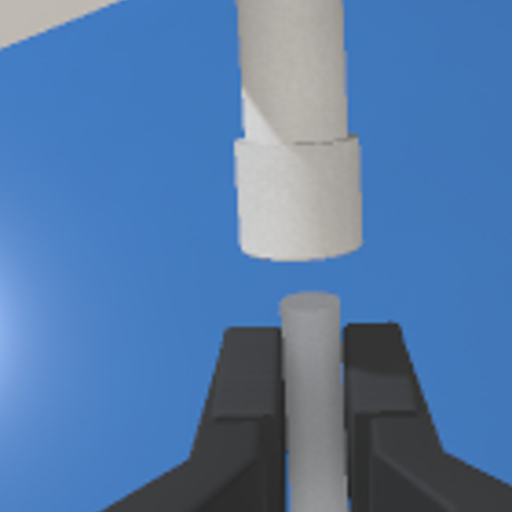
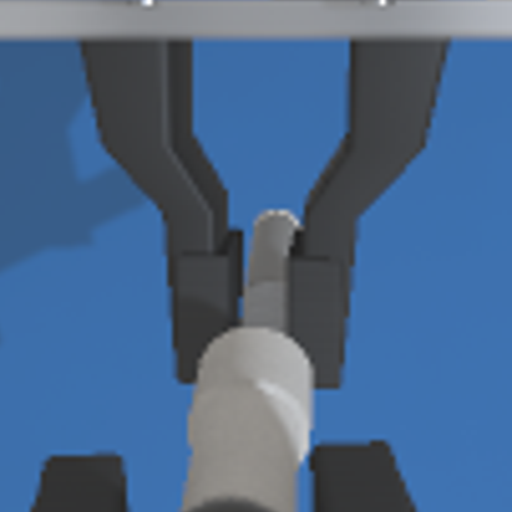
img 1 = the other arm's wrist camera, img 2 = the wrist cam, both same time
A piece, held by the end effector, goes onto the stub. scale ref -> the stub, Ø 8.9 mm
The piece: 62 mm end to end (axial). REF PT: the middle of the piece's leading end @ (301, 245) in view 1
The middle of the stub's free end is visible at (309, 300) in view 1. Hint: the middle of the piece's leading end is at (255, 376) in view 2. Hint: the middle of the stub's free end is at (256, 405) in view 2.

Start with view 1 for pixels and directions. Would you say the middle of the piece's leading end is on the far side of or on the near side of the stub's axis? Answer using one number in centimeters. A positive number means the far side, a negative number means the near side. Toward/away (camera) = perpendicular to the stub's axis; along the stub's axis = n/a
-1.2
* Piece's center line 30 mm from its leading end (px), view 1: (290, 19)
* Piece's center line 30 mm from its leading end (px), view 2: (239, 504)
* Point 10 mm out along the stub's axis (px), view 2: (252, 441)
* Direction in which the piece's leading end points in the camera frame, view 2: [0.12, -0.39, 0.91]
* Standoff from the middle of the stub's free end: 1.1 cm
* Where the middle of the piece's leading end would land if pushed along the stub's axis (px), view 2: (260, 338)
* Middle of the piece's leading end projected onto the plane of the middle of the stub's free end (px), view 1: (305, 327)
